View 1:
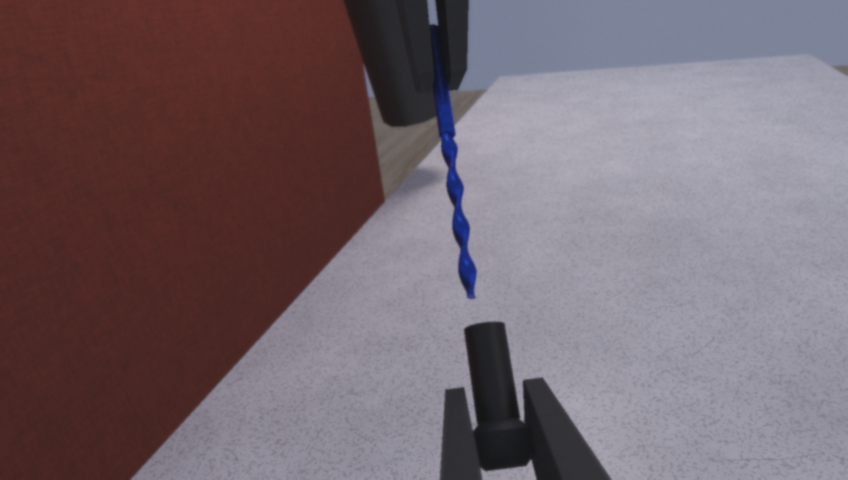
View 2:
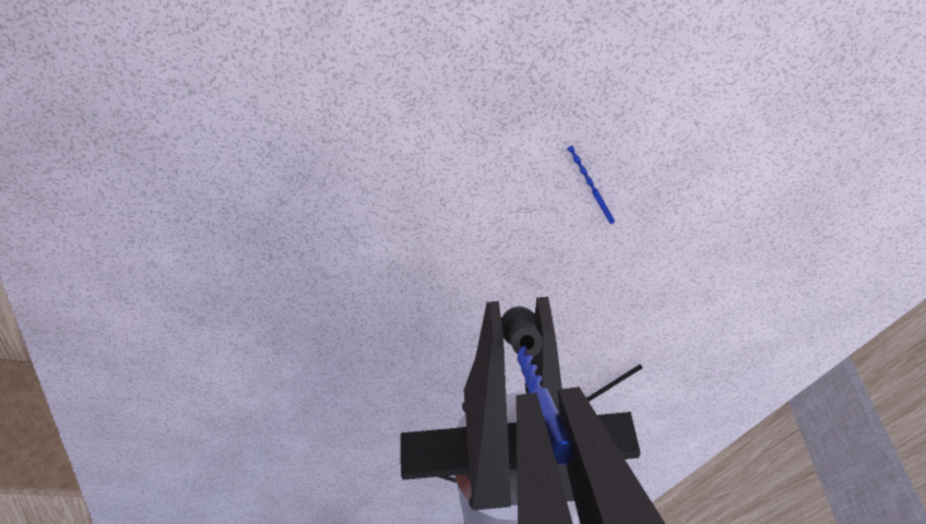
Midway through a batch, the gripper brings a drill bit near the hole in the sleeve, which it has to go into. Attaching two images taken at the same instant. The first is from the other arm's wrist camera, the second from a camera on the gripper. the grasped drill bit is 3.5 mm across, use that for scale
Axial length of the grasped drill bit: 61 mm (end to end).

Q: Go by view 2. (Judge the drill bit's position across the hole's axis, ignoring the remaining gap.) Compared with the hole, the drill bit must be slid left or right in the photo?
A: Right
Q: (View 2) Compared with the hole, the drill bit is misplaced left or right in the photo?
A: Left
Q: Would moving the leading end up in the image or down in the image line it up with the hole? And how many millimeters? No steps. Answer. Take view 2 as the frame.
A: Up, 1 mm
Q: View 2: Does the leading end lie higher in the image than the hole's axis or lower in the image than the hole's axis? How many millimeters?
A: Lower, 1 mm
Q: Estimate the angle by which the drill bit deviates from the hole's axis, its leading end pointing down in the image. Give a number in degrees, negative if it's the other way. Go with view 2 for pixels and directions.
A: 0
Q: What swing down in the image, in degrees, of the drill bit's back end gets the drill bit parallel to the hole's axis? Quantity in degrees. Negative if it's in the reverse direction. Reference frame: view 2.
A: 0
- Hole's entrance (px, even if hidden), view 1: (484, 326)
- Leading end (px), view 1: (471, 297)
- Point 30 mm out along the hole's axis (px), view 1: (461, 179)
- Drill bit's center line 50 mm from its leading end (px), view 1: (438, 71)
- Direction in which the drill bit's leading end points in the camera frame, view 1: [0.12, 0.92, -0.38]
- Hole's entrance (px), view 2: (527, 342)
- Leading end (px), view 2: (522, 353)
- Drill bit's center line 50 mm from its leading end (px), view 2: (552, 426)
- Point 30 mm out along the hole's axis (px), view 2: (542, 374)
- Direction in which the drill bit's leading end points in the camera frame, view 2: [-0.02, -0.08, 1.00]
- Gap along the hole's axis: 5 mm
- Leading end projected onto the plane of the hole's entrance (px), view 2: (520, 348)
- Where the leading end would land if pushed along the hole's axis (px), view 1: (475, 326)
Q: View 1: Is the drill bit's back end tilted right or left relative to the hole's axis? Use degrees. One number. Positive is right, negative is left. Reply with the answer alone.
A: 0
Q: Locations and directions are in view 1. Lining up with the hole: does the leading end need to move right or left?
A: Right
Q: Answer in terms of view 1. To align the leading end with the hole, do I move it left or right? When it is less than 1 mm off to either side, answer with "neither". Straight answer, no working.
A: Right
